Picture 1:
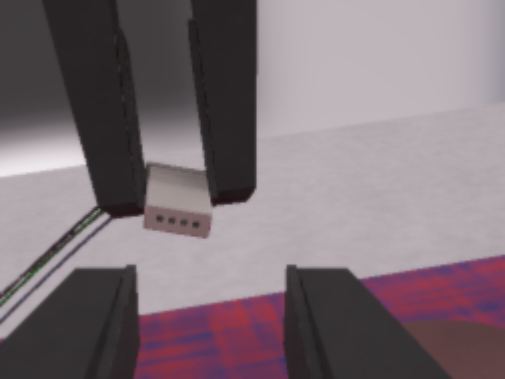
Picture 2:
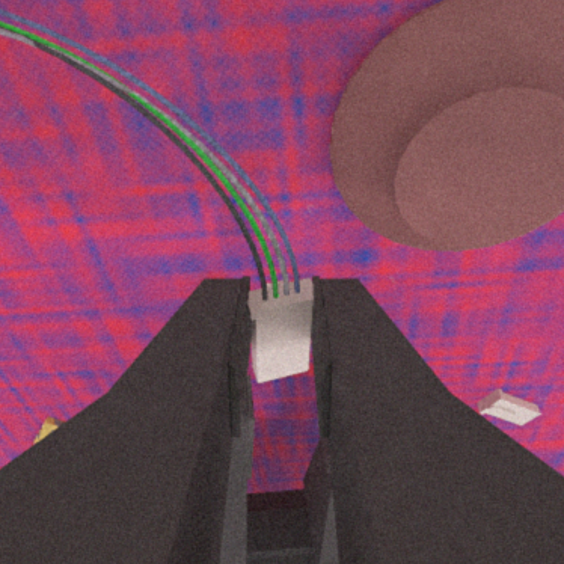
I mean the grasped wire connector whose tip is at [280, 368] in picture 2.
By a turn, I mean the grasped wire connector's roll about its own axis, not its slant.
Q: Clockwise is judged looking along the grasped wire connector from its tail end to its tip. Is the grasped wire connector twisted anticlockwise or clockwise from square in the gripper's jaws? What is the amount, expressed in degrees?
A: anticlockwise, 17 degrees
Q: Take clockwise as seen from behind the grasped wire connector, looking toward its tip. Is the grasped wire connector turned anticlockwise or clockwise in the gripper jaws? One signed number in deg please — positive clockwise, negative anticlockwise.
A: -17
